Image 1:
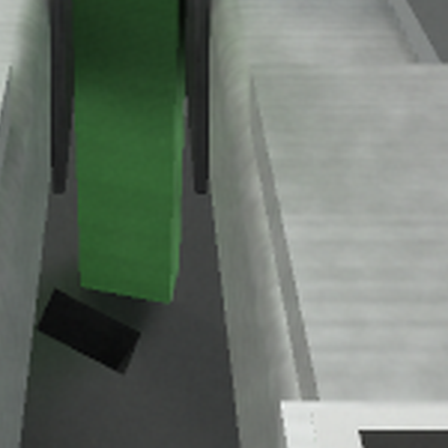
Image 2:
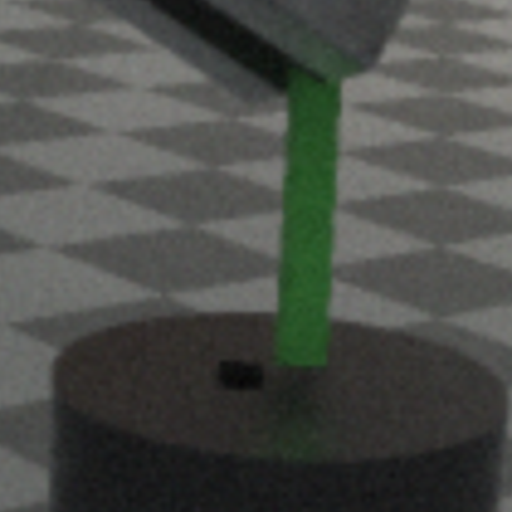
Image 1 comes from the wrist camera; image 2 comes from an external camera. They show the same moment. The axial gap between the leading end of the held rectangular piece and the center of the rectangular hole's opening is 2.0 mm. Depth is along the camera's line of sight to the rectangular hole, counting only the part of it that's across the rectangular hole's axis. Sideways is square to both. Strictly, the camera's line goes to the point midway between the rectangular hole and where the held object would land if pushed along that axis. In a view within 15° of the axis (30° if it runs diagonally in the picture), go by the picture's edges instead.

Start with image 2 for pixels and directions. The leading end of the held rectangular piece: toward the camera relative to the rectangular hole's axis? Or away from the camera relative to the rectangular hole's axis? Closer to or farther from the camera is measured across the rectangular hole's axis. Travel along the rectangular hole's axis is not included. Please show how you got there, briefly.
Image 2: lower end at (300, 365), rectangular hole at (240, 375)
Image 1: lower end at (130, 276), rectangular hole at (89, 331)
Let g be the gap along the axis, d the offset away from image 2's camera, and s the offset to the right in image 2
s ≈ 6.4 mm
In image 2 it looks 1.4 mm out along the axis: 0.95 g + 0.31 d = 1.4
In image 1 it looks 0.5 mm across the axis (right is positive): -0.99 d - 0.14 s = 0.5
Solving: g = 1.9 mm, d = -1.4 mm
=> Toward
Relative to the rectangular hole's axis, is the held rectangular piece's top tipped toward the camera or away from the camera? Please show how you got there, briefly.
If it were straight, the held rectangular piece would be seen about 72° from end-on
It's seen about 91° from end-on
Its top leans 91 - 72 = 19° away from the camera, so its lower end points toward the camera
=> Away
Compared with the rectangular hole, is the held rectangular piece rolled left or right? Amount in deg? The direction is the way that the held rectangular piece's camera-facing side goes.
7° right
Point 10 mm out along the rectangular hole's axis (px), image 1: (120, 282)
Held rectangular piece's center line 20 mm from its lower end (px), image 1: (130, 145)
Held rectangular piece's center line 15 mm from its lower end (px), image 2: (307, 225)
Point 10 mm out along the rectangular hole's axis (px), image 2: (245, 286)
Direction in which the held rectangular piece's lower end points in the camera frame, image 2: [-0.06, 0.99, 0.11]
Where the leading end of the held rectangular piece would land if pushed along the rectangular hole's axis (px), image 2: (299, 383)
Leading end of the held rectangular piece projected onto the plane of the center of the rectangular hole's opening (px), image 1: (123, 285)
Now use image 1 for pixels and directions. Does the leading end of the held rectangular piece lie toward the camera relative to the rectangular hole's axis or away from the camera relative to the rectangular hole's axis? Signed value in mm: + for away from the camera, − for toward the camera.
6.5
